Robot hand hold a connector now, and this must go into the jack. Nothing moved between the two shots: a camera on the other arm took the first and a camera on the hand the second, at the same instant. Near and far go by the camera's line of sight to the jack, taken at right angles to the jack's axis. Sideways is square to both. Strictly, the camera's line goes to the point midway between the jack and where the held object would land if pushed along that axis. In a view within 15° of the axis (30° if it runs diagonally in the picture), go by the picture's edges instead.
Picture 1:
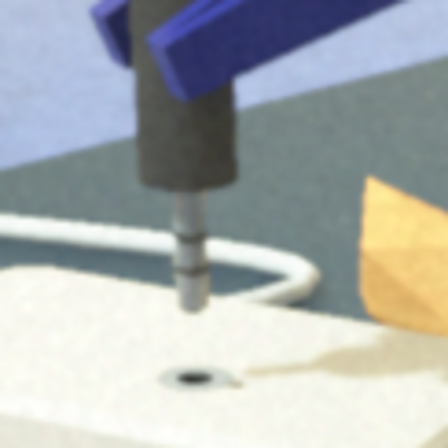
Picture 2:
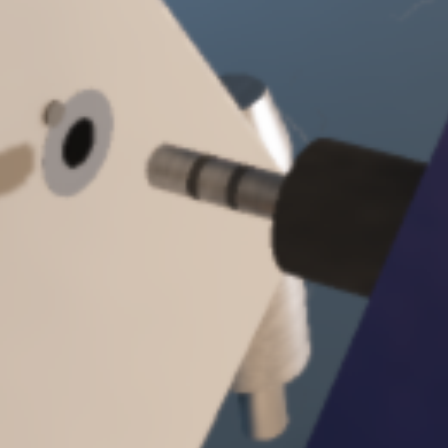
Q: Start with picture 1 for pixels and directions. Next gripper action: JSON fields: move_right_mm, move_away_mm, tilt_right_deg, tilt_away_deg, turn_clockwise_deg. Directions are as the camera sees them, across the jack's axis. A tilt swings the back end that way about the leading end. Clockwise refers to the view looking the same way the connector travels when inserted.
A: {"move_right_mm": -0.1, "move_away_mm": 0.0, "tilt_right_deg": 0, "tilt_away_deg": 0, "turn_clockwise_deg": 0}
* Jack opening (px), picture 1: [195, 378]
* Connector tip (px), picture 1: [193, 310]
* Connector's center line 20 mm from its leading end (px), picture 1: [186, 119]
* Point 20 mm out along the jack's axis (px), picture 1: [188, 192]
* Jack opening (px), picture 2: [78, 142]
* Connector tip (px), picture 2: [155, 164]
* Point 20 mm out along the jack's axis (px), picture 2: [293, 200]
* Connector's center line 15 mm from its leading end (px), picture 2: [320, 209]
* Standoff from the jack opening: 7.5 mm
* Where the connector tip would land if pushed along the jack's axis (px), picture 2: [77, 143]
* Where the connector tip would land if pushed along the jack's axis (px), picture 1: [195, 378]

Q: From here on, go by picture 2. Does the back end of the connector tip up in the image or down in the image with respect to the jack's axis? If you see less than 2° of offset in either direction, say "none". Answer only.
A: none
